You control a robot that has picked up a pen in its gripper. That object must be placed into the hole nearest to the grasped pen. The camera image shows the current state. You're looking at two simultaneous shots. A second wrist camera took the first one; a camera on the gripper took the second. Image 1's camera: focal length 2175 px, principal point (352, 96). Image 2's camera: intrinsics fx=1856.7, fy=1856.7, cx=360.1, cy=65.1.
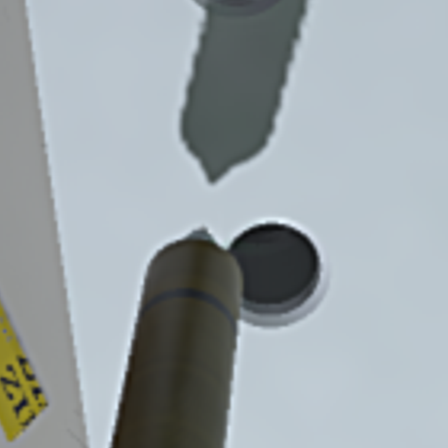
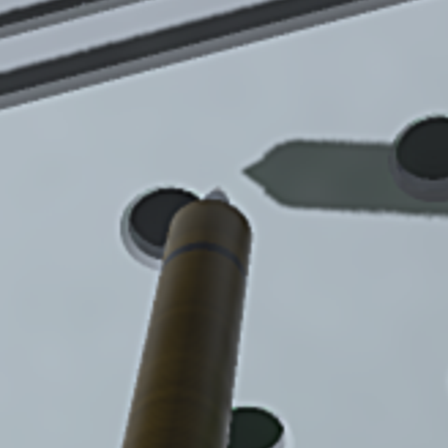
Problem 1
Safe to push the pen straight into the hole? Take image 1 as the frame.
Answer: No. Swing the pen's rear end 6° right and 3° toward the camera, pivoting on its leading end. Move the pen 6.3 mm right and 7.8 mm away from the camera. Then guide it straight in.
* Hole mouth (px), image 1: (271, 273)
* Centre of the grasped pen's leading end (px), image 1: (202, 229)
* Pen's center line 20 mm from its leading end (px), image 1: (187, 321)
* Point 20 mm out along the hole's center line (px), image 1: (284, 352)
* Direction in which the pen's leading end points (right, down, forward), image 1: [0.00, -0.36, 0.93]
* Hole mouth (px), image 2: (170, 228)
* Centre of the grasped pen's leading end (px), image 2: (218, 190)
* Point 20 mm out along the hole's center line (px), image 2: (168, 321)
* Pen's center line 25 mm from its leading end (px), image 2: (201, 292)
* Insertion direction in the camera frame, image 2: [-0.08, -0.43, 0.90]
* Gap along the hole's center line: 5.5 mm
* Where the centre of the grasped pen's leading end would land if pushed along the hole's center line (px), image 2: (217, 167)
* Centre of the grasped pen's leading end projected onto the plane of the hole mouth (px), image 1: (200, 209)
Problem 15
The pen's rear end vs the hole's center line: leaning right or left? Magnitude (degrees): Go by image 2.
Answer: 5° left
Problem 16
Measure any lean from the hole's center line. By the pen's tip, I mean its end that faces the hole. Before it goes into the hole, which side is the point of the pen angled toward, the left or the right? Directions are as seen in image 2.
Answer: It's angled toward the right.
